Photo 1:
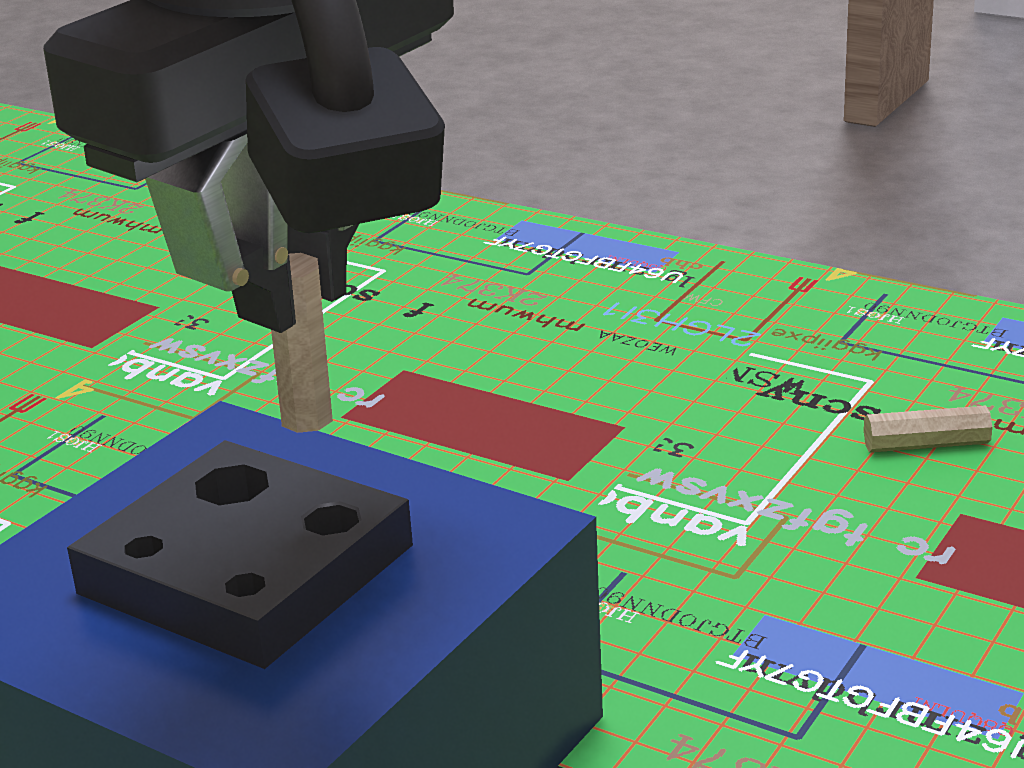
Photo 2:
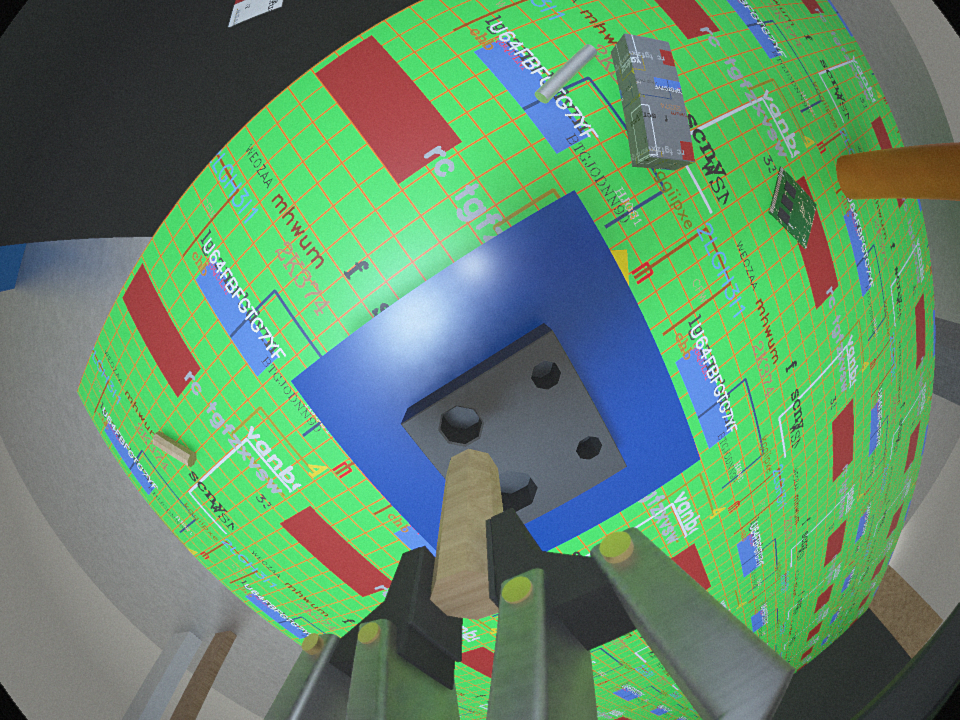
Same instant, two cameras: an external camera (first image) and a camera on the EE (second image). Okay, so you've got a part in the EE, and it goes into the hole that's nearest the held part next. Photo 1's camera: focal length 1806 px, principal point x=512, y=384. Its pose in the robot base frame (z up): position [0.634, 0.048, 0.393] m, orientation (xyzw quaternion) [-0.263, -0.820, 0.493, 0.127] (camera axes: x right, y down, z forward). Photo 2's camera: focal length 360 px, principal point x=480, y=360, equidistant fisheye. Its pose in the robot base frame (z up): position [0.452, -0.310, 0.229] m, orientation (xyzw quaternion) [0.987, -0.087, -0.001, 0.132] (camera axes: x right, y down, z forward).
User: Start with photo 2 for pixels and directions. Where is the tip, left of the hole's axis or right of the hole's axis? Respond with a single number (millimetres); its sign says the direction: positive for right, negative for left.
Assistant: 4.3
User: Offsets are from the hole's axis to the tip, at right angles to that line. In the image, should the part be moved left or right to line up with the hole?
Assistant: Left
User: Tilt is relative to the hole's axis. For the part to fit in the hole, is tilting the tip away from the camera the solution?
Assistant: No
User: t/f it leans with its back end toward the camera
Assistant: true
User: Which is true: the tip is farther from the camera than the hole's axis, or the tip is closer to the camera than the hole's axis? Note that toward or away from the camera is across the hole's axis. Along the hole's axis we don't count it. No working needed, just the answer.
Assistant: closer
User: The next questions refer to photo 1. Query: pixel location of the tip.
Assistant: x=306, y=418
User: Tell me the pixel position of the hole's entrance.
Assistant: x=331, y=518
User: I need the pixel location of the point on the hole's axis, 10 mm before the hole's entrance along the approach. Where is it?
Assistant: x=327, y=490
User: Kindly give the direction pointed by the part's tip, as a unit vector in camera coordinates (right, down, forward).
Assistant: [0.03, 0.86, 0.52]
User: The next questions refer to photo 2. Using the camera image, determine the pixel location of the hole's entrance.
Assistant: x=461, y=426
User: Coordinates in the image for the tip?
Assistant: x=472, y=471
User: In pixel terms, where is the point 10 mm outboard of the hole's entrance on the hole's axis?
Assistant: x=460, y=438
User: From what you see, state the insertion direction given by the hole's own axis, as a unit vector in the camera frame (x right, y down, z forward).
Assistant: [-0.02, -0.26, 0.96]
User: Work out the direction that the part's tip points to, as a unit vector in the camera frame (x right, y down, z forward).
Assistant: [-0.01, -0.22, 0.98]
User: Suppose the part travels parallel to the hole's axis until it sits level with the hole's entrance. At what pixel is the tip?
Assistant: x=472, y=420
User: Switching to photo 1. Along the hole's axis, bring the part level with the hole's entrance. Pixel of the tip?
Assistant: x=320, y=526
